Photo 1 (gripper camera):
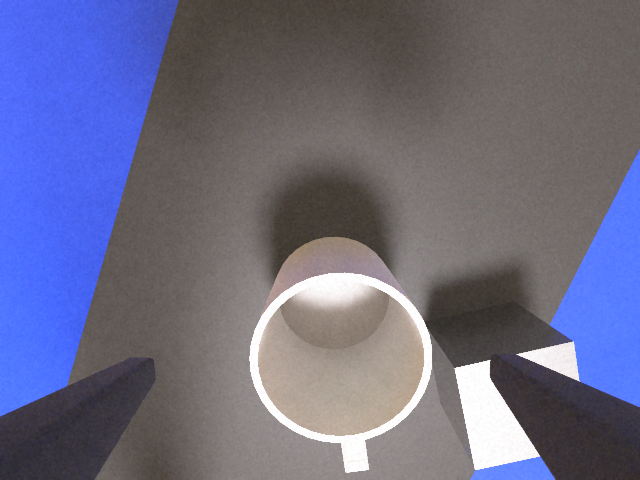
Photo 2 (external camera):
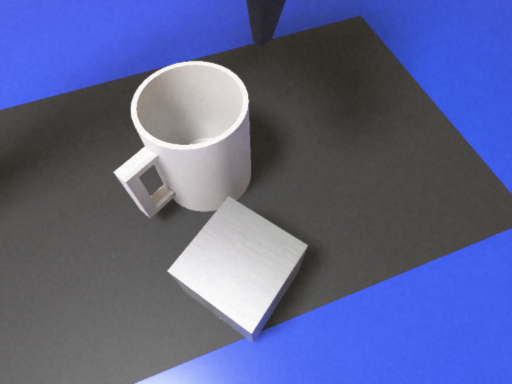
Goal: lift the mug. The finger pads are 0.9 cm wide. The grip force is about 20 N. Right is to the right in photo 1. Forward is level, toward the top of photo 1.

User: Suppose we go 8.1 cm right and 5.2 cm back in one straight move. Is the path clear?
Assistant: Yes
